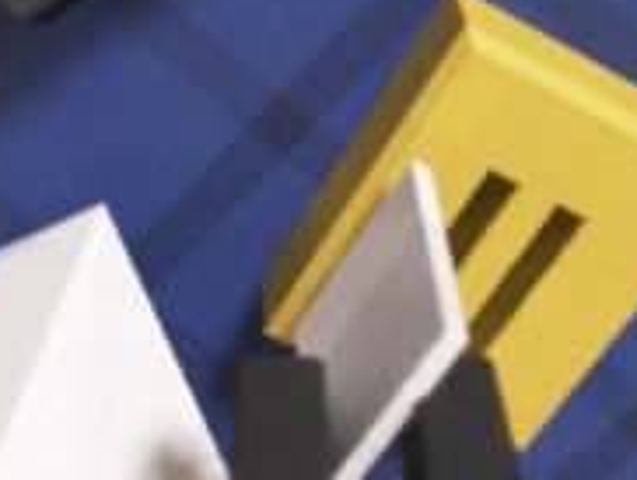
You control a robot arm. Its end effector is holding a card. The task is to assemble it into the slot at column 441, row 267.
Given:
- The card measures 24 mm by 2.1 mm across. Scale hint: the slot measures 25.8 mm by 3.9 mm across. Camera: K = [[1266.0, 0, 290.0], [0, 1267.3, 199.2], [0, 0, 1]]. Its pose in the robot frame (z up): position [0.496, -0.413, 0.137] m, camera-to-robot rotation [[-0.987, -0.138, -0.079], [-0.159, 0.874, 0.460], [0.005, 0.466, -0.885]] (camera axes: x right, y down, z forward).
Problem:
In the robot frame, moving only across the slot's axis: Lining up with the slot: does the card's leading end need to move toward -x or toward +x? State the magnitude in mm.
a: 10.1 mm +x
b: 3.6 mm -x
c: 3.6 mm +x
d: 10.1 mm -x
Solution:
d
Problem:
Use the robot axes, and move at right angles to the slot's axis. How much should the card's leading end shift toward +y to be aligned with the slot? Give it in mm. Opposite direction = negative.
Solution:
+3.1
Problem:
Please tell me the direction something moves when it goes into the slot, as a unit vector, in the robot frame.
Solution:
[0.00, 0.00, -1.00]
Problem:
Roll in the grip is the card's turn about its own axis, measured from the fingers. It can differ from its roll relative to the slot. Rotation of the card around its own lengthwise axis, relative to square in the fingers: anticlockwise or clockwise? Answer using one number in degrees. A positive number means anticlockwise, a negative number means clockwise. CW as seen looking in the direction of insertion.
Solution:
-30
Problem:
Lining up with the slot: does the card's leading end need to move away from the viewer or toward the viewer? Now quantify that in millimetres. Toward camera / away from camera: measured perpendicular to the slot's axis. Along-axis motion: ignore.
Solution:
Away, 6.2 mm
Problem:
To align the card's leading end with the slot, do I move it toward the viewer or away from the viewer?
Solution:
Away
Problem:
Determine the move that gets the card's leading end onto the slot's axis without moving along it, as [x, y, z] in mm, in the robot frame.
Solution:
[-10.1, 3.1, 0.0]
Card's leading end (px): (360, 250)
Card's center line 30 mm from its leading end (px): (379, 422)
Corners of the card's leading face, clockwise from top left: (412, 159), (428, 168), (312, 334), (296, 326)
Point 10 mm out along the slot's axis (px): (451, 316)
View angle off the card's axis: 30°
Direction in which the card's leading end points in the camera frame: [-0.01, -0.47, 0.88]
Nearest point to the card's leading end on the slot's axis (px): (445, 286)
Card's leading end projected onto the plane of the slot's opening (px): (358, 232)
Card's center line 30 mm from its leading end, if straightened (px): (379, 422)
